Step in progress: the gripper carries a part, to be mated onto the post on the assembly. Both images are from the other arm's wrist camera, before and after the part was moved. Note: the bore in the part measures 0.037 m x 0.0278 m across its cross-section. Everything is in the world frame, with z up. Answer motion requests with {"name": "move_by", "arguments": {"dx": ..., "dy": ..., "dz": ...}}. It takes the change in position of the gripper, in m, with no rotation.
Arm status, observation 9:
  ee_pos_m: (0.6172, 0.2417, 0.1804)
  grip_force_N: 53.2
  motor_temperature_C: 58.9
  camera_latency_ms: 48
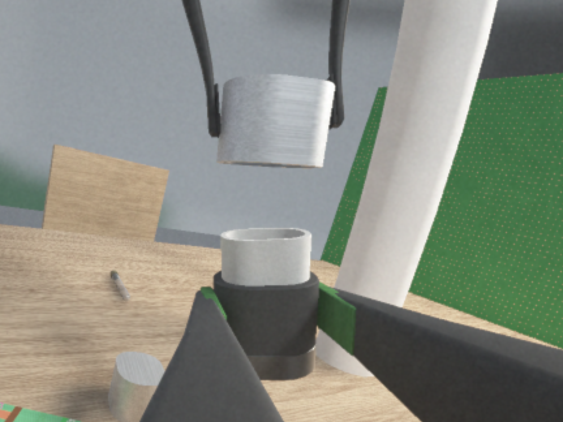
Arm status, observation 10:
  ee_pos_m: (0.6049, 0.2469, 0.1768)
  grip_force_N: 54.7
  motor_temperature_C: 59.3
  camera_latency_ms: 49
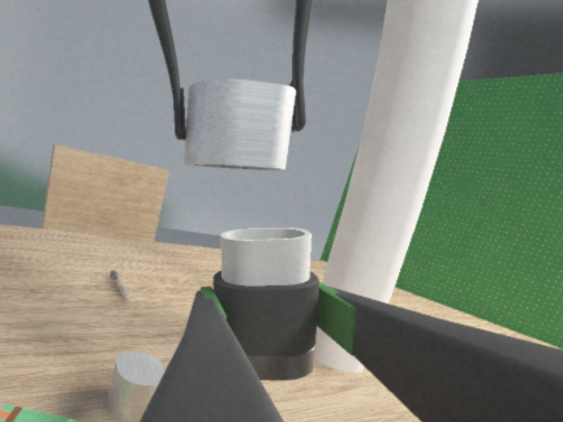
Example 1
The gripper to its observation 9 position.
{"name": "move_by", "arguments": {"dx": 0.0123, "dy": -0.0052, "dz": 0.0036}}
